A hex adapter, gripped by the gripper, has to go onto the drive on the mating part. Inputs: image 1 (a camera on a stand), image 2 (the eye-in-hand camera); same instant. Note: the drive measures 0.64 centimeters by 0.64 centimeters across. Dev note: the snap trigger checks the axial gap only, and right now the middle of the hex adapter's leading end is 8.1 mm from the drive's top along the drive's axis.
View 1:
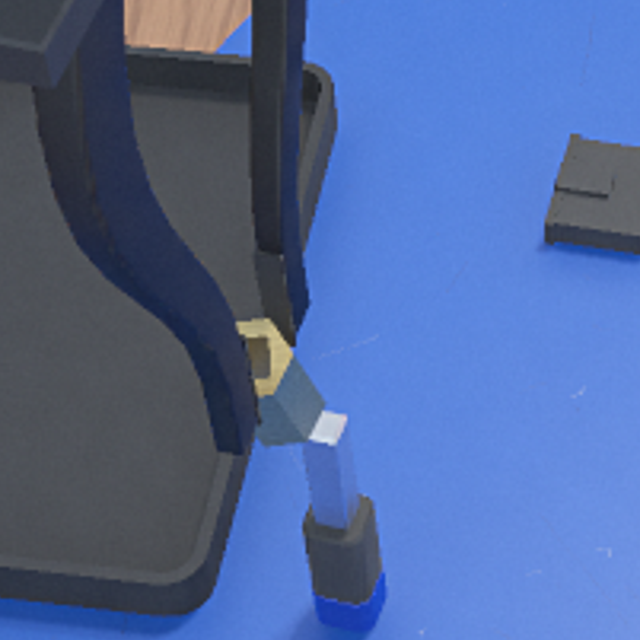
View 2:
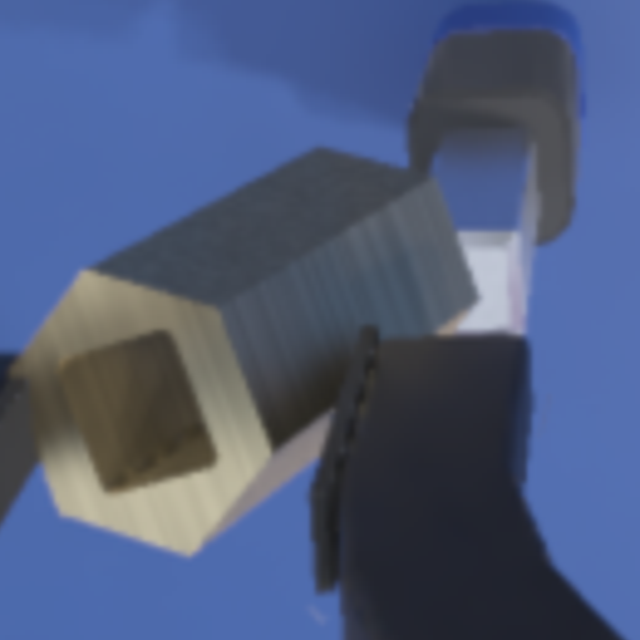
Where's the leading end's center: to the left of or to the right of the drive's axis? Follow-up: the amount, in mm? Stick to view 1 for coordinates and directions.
5.9 mm left
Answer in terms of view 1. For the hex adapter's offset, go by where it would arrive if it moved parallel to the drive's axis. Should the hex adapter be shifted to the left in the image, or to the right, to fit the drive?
It should be shifted to the right.
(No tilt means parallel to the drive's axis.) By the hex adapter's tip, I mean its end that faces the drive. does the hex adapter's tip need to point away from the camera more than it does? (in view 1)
no
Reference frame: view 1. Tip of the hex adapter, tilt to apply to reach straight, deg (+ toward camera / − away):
18°
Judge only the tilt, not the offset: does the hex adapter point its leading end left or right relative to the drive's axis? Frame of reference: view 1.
Right
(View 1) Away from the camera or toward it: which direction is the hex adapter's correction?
Away from the camera.
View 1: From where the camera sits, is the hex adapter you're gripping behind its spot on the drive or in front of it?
In front
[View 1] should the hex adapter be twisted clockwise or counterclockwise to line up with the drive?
clockwise
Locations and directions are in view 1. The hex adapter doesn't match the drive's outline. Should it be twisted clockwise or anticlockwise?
clockwise
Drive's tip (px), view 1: (323, 423)
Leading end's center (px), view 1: (284, 409)
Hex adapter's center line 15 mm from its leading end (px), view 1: (262, 378)
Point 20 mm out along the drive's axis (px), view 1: (311, 344)
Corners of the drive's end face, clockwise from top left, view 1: (313, 407), (344, 414), (333, 439), (303, 432)
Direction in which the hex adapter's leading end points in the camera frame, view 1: [0.14, 0.23, 0.96]
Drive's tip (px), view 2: (465, 289)
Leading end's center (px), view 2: (366, 264)
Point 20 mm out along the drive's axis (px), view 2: (440, 414)
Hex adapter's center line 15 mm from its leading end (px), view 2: (230, 352)
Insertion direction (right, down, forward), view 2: [0.02, -0.16, 0.99]
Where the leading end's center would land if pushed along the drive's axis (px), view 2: (380, 222)
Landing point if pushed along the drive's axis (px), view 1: (289, 440)
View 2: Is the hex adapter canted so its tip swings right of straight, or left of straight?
Right
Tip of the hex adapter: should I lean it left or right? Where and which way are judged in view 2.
Left.
